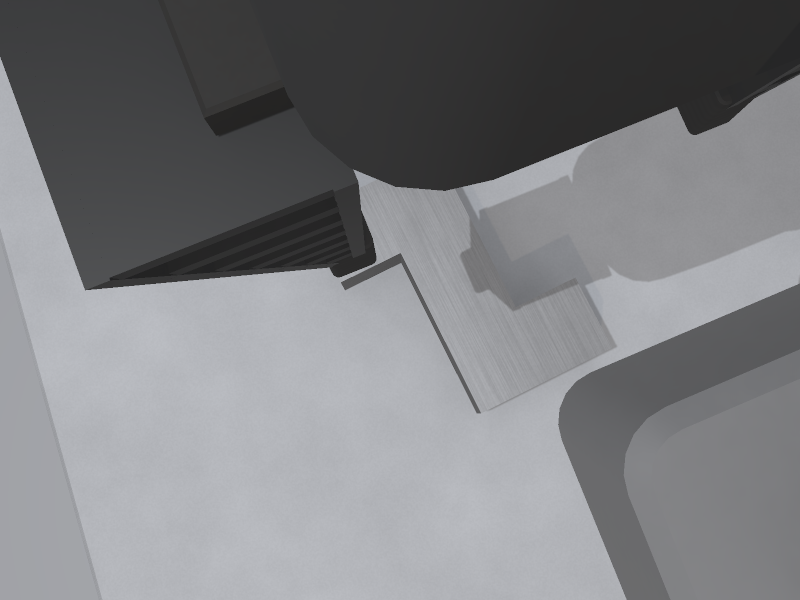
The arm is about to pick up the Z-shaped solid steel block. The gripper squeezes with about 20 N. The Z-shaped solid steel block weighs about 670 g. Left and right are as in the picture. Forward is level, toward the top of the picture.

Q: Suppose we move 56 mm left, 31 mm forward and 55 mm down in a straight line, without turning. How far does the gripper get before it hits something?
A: All the way
